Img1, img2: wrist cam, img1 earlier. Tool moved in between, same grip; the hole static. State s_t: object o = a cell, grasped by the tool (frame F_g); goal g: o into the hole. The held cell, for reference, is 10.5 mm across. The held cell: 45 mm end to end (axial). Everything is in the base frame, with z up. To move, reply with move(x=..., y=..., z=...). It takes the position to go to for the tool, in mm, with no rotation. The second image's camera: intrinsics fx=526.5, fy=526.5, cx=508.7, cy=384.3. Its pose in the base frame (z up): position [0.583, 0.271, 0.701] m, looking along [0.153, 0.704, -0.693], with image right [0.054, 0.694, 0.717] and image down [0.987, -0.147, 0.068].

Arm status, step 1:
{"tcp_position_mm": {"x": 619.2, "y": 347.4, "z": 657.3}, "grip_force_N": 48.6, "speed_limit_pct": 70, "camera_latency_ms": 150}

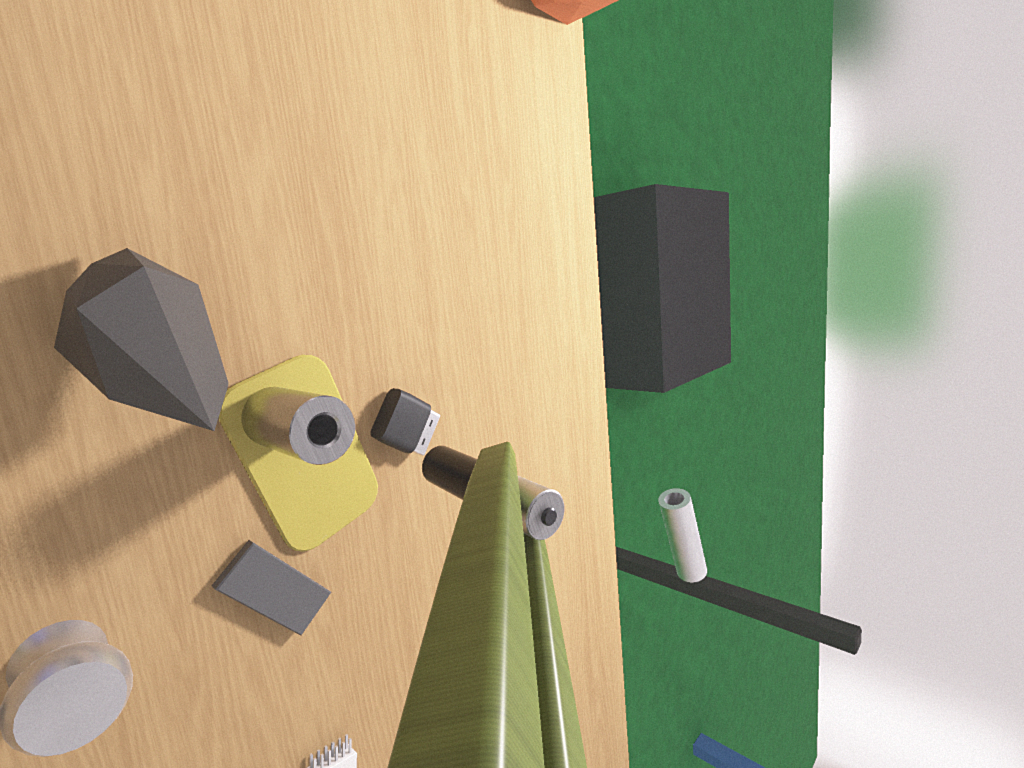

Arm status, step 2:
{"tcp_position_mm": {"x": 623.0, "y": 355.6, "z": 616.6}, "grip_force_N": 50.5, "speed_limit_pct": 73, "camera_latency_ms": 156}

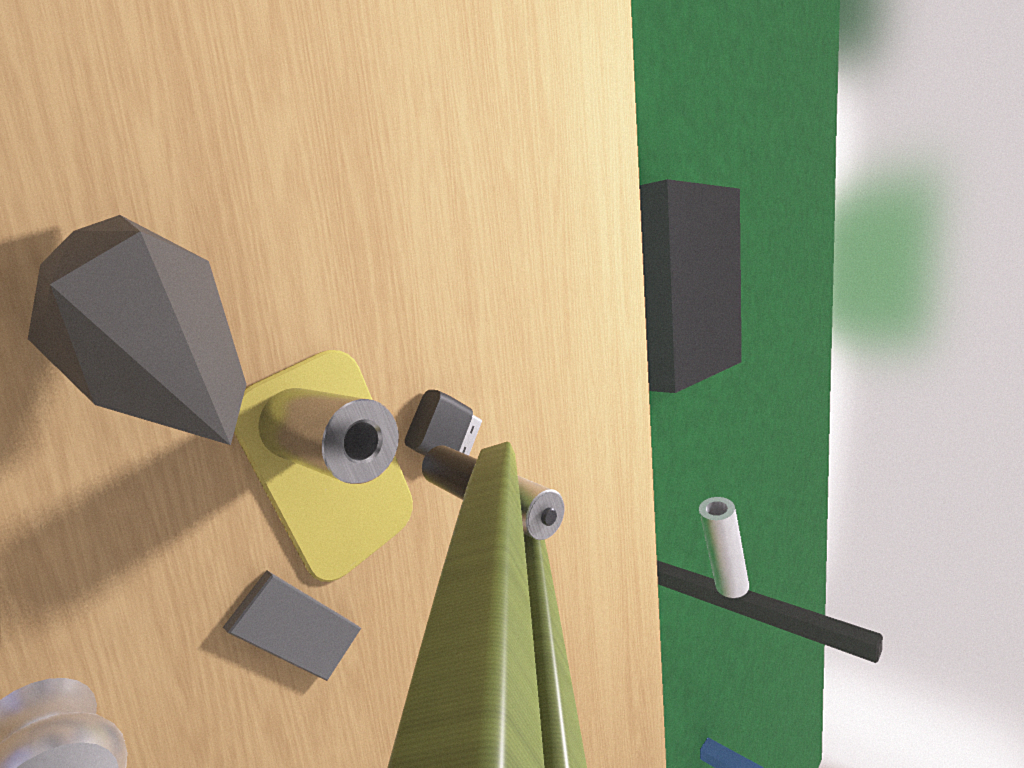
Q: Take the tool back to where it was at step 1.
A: move(x=619.2, y=347.4, z=657.3)
